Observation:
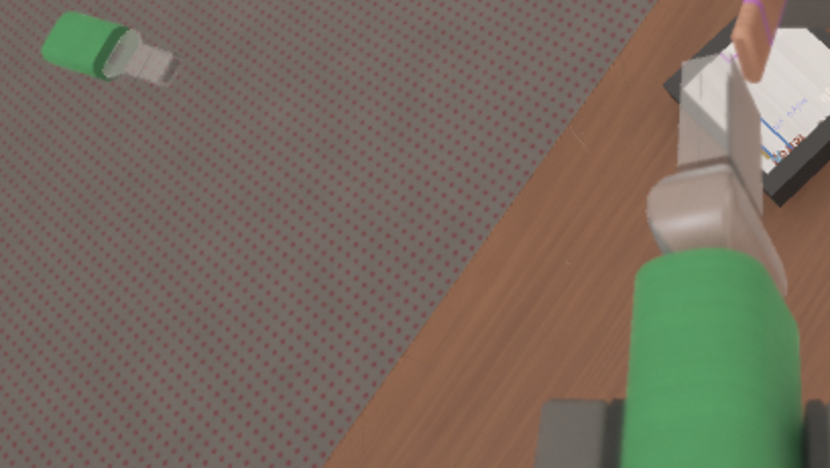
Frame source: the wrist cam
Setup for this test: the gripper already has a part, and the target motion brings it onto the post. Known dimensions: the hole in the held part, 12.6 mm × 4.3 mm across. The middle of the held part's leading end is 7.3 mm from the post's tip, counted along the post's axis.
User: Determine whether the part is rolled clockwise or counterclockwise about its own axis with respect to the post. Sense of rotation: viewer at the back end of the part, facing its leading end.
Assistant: Counterclockwise
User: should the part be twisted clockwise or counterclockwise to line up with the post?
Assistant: clockwise
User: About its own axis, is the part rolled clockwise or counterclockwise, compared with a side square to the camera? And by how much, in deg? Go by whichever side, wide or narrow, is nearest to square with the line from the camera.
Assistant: Counterclockwise, 19 degrees
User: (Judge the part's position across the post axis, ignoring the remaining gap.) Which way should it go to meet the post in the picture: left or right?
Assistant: Right
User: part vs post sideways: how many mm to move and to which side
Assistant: 2 mm, right
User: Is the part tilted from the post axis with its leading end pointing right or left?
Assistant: Left
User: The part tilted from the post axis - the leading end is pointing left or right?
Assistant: Left
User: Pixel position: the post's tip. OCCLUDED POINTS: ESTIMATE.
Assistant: x=745, y=61
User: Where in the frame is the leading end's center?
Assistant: x=722, y=89
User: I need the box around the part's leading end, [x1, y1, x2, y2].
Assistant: [680, 49, 761, 125]
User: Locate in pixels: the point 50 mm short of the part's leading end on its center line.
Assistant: x=719, y=382
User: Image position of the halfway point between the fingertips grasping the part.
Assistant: x=717, y=415
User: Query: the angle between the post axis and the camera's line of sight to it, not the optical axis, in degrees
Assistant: 45 degrees
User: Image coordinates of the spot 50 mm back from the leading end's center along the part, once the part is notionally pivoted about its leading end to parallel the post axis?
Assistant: x=626, y=365
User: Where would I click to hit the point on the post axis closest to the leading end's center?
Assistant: x=735, y=92
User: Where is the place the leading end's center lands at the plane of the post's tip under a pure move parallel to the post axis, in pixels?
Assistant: x=733, y=58
